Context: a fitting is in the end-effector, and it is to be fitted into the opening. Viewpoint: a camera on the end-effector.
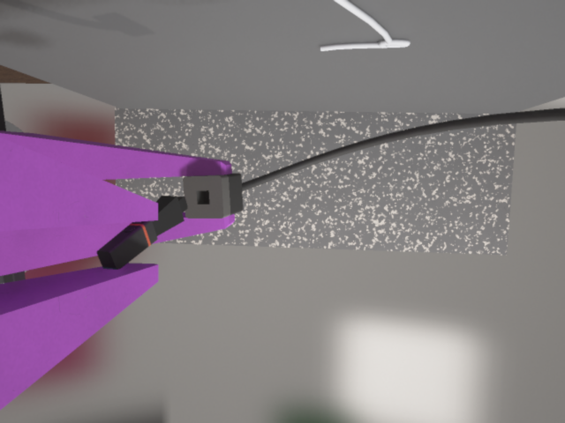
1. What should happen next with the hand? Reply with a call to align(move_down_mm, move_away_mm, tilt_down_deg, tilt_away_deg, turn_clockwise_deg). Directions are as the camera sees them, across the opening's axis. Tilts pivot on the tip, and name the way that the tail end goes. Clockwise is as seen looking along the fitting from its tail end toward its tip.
align(0.5, -1.4, -18, -10, 0)
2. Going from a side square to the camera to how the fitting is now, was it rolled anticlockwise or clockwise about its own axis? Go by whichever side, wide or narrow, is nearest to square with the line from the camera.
clockwise
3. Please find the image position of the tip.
[182, 201]
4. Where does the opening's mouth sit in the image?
[203, 197]
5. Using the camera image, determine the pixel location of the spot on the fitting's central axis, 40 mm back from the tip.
[113, 255]
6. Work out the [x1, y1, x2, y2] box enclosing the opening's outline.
[196, 190, 209, 204]
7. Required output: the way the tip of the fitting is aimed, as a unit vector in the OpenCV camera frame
[0.35, -0.47, 0.81]
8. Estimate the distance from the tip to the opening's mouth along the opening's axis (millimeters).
15.1 mm
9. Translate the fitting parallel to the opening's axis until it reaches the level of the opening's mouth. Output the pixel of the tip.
[200, 197]
